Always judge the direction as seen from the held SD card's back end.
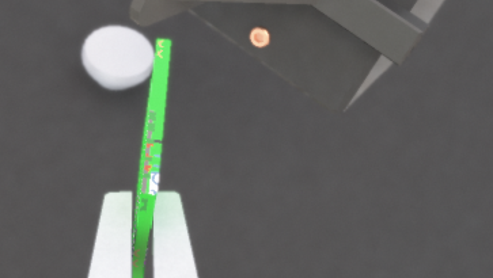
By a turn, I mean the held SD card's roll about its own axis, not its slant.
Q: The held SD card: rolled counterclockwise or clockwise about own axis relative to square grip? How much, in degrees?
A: Clockwise, 6 degrees
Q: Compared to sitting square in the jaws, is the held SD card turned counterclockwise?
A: No
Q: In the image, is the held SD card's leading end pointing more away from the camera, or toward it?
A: Away
